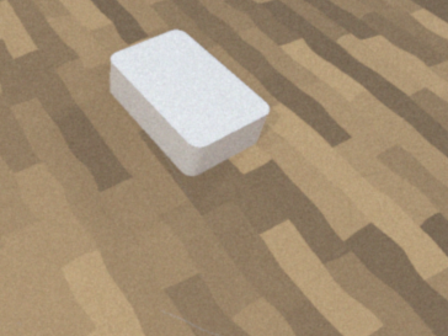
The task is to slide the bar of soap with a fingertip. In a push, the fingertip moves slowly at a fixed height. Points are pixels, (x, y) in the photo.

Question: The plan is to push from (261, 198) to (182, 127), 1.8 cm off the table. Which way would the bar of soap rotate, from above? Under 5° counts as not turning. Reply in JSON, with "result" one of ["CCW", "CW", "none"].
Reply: {"result": "CW"}
